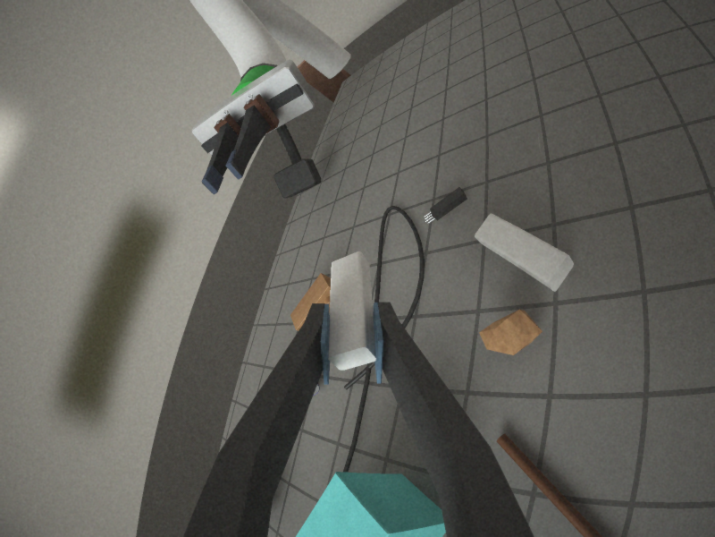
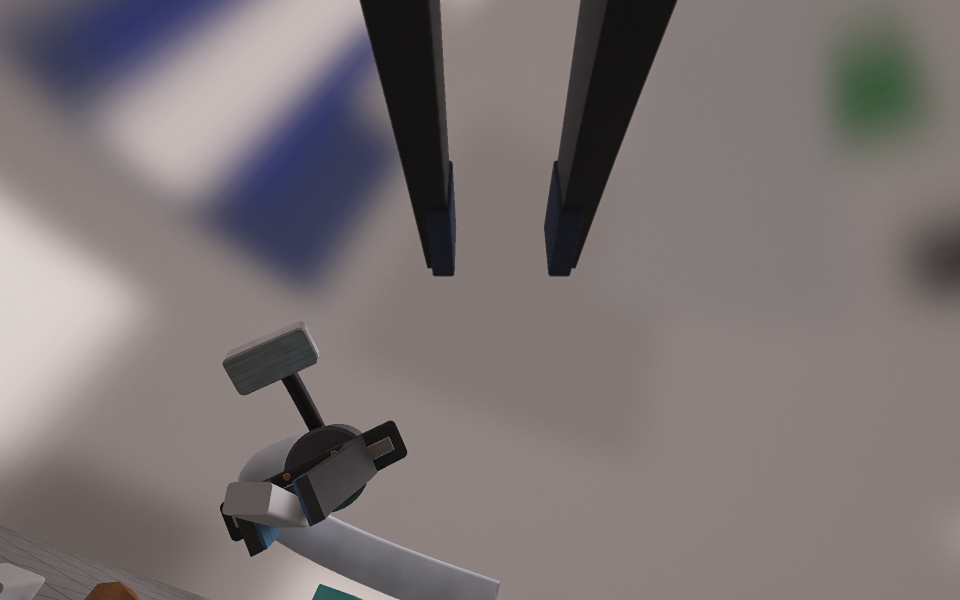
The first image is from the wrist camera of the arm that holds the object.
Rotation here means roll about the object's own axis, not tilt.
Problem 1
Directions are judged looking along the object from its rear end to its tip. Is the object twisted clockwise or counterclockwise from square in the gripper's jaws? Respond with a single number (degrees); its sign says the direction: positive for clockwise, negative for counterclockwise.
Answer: -27
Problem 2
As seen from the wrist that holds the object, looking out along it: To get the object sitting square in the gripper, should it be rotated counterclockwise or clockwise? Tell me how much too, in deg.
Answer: 27° clockwise
